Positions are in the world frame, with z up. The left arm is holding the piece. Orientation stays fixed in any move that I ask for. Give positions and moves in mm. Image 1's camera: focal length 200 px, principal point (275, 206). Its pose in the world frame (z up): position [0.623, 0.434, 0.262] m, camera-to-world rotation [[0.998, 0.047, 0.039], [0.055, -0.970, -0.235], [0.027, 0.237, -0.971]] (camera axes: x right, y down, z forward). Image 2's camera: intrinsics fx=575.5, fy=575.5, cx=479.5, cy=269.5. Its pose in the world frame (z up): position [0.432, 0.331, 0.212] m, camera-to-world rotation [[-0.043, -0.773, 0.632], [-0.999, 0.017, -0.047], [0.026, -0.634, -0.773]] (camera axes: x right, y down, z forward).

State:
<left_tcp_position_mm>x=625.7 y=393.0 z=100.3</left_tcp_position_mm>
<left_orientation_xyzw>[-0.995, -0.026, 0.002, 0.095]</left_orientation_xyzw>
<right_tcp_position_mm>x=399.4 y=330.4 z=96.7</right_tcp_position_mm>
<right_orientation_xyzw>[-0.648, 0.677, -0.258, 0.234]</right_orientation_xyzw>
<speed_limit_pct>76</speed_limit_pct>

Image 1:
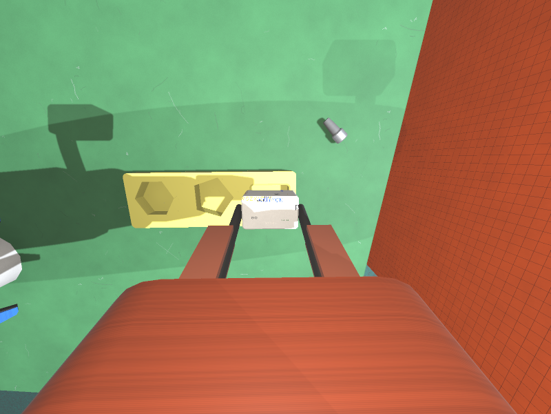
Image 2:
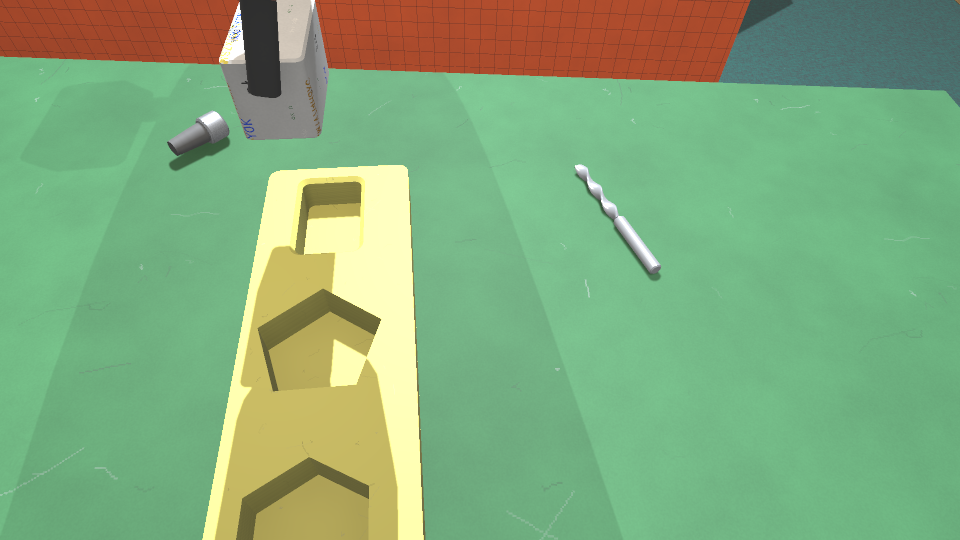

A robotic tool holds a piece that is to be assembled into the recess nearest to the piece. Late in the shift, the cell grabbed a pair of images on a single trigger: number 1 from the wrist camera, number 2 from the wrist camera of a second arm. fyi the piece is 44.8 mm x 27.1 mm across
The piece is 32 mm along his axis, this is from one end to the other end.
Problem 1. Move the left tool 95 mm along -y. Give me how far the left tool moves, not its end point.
x=0.0 y=-95.0 z=0.0
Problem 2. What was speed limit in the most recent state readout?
76%
